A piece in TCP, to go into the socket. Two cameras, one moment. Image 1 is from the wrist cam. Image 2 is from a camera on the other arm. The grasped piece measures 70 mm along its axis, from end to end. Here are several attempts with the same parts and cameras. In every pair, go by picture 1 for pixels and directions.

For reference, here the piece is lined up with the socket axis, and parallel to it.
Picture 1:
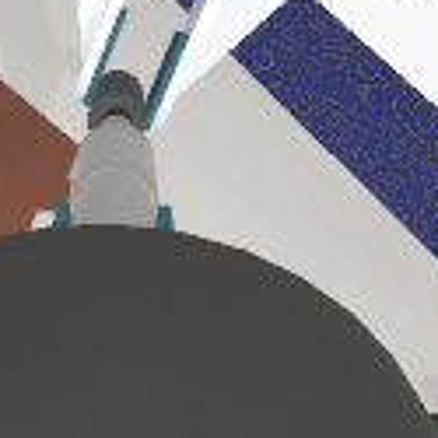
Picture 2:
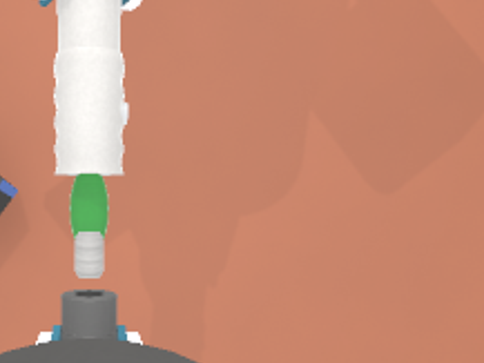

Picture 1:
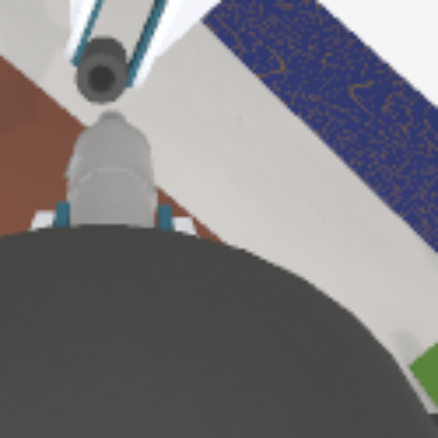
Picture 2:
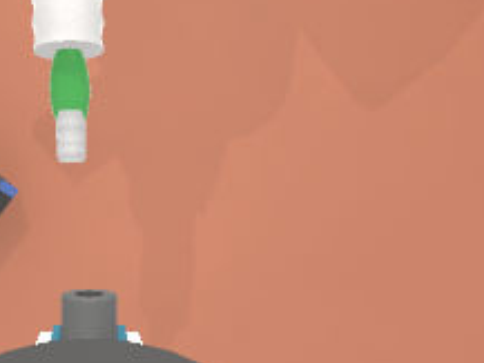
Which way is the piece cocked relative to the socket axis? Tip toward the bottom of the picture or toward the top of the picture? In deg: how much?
1° up
